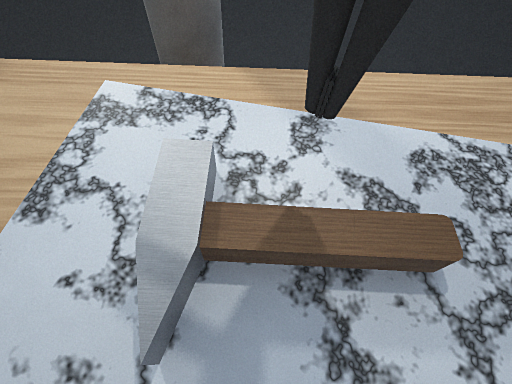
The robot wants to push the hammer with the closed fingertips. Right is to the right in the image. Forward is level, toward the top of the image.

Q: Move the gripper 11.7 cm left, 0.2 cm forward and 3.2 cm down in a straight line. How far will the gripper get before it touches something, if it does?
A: All the way
